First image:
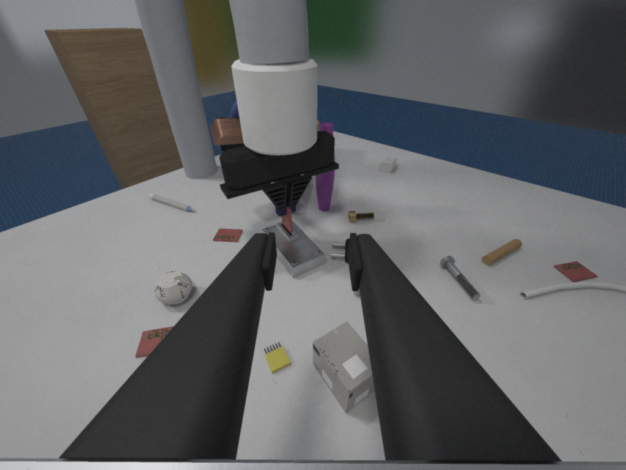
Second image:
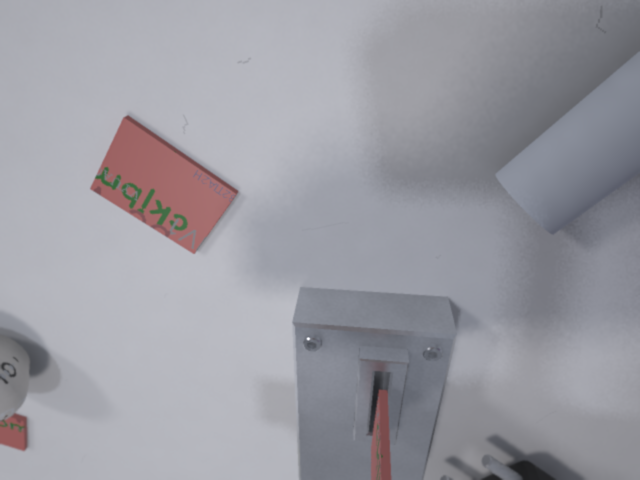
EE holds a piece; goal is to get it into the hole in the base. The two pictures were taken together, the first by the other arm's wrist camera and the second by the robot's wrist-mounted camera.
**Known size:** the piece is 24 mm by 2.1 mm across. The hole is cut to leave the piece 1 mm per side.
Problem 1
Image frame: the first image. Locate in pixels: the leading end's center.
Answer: (287, 227)

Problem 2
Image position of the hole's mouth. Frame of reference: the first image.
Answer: (286, 229)

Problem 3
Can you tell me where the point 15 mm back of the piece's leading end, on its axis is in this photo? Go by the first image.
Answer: (286, 217)

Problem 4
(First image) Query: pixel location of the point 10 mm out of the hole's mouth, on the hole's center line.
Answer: (286, 222)

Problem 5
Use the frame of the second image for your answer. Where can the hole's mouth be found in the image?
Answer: (378, 405)

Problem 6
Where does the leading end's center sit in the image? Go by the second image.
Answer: (378, 419)

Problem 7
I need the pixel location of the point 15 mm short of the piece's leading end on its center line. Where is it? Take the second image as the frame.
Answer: (380, 474)

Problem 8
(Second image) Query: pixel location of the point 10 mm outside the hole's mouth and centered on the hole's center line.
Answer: (379, 439)

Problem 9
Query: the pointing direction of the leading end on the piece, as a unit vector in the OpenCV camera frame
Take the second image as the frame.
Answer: [0.11, -0.52, 0.85]

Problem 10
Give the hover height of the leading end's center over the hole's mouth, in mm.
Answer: 3.1 mm

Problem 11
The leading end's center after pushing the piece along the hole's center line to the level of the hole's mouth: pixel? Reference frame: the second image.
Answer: (378, 409)

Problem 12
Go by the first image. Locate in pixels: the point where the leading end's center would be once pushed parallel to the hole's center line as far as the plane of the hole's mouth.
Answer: (287, 229)

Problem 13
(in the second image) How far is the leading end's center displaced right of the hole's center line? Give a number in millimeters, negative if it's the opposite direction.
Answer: -0.1

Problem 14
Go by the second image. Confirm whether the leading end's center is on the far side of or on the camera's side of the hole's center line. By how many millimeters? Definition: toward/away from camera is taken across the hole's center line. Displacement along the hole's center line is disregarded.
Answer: far side, 1.4 mm

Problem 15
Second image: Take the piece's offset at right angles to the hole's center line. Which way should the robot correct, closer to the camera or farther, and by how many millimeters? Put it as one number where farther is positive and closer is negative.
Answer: -1.4 mm

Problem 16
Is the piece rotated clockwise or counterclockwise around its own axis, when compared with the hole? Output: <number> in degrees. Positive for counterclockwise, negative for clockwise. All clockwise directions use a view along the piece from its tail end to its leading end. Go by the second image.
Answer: -1

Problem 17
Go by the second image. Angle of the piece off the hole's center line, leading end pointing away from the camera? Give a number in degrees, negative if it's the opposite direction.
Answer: 0

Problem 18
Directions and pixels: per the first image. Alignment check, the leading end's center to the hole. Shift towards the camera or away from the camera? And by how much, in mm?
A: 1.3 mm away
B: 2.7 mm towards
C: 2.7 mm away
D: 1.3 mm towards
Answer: A

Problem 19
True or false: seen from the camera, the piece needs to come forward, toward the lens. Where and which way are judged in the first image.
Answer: False
